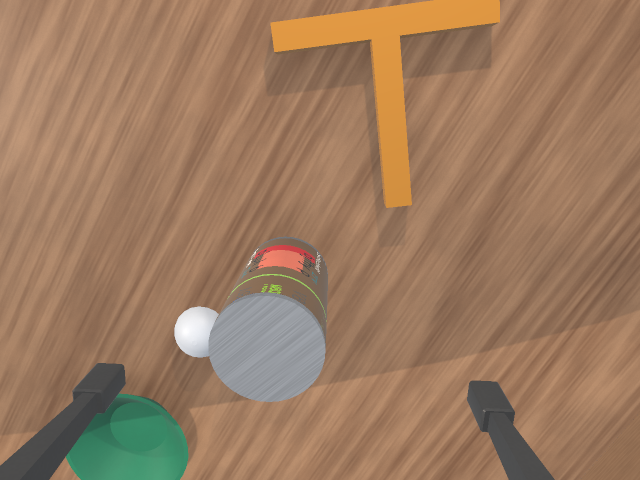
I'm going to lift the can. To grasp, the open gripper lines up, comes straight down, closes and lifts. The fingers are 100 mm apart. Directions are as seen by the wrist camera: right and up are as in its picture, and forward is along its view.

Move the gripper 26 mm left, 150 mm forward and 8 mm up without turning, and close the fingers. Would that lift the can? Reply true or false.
false

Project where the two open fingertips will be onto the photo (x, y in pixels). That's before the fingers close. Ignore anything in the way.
(182, 291) and (348, 299)

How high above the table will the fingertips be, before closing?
96 mm

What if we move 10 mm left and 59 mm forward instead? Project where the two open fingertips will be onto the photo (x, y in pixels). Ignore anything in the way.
(158, 335) and (400, 346)

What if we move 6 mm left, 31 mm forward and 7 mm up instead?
(143, 330) and (423, 343)

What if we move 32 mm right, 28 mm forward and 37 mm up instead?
(247, 246) and (533, 258)

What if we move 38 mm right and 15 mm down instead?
(255, 425) and (598, 442)

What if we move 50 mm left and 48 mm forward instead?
(47, 340) and (301, 352)

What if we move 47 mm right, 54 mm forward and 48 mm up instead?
(294, 218) and (544, 228)

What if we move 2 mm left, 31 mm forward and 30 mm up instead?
(156, 266) and (436, 278)

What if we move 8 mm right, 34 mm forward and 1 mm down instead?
(186, 349) and (462, 362)
